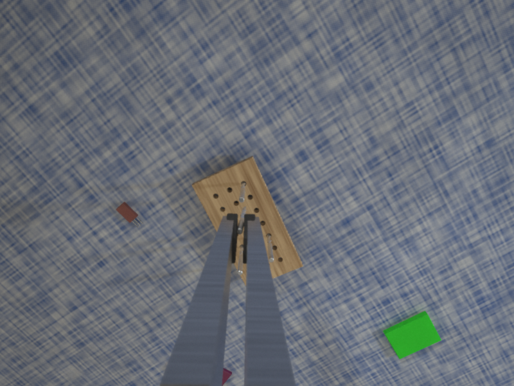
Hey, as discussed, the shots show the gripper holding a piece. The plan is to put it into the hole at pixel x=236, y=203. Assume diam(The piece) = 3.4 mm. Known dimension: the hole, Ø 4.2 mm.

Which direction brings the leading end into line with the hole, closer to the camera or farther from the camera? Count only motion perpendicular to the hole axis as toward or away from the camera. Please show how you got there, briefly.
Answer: Leading end at (244, 208), hole at (236, 203)
Gap along the axis ≈ 18.3 mm
Pushed straight in, it lands at (245, 200)
Its miss has a component of 3.8 px closer to the camera
Scale that way ≈ 1.24 px/mm
Offset = 3.8 / 1.24 = 3.1 mm
Answer: Farther
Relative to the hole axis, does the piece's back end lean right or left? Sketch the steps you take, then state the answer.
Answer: Leading end at (244, 208)
50 mm back along its center line: (239, 229)
If it were straight, that would be at (242, 238)
The difference has a component of 3.3 px left
At about 1.79 px/mm, that's 3.3 / 1.79 = 1.8 mm
Its back end leans asin(1.8 / 50) = 2° that way, so its leading end points right
Answer: Left
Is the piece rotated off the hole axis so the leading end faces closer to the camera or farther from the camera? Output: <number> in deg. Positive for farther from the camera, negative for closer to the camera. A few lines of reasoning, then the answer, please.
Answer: If it were straight, the piece would be seen about 20° from end-on
It's seen about 14° from end-on
Its back end leans 20 - 14 = 6° closer to the camera, so its leading end points farther from the camera
Answer: +6
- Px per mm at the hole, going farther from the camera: 1.2
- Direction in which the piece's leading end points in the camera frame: [0.02, -0.21, 0.98]
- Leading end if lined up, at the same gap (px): (234, 211)
